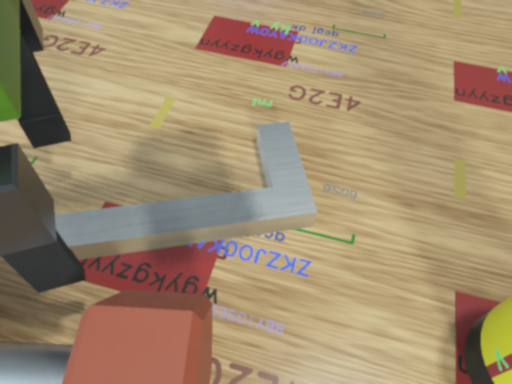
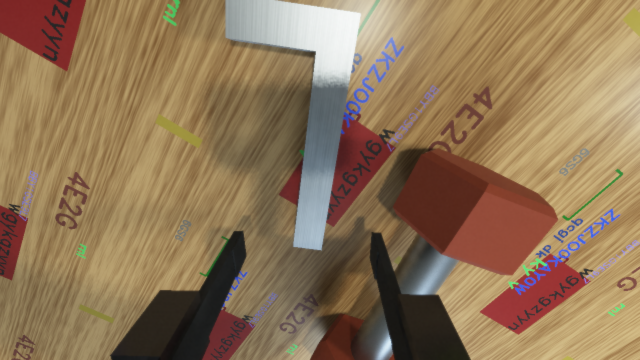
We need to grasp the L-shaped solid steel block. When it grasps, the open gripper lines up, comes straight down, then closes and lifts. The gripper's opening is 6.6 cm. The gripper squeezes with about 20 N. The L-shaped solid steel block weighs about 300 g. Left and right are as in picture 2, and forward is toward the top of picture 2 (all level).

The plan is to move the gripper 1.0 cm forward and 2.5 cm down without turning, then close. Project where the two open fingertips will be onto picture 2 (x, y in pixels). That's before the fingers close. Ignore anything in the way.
(255, 204) and (365, 205)

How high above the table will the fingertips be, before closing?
0.7 cm

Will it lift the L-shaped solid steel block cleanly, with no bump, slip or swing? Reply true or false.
true

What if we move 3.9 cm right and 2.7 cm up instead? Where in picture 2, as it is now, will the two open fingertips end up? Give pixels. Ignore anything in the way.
(317, 282) and (472, 284)

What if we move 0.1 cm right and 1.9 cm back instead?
(250, 272) and (370, 274)

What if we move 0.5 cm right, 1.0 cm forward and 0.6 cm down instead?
(256, 220) and (380, 221)

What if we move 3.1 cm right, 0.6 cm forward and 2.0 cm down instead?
(306, 215) and (420, 216)
